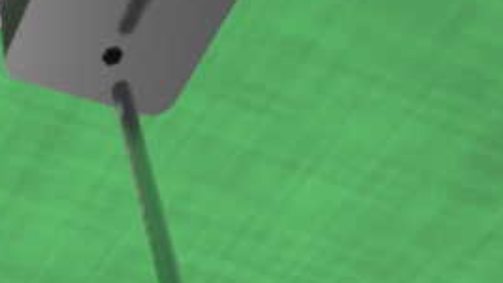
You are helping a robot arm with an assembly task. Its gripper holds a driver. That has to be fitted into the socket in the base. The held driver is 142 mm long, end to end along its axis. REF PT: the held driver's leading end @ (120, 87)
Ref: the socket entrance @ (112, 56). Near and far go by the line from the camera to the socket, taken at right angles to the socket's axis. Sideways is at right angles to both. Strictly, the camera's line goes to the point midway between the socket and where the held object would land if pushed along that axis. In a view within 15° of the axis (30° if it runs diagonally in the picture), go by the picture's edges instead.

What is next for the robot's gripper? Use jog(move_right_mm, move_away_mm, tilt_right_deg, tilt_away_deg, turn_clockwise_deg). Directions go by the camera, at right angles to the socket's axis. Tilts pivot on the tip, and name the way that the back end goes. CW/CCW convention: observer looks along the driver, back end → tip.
jog(-0.1, 0.1, 0, 0, 0)
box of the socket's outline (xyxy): [101, 46, 123, 65]
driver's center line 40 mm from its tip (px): (156, 228)
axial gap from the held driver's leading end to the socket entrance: 10.9 mm
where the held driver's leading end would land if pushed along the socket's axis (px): (112, 55)
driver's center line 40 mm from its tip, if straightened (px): (156, 228)
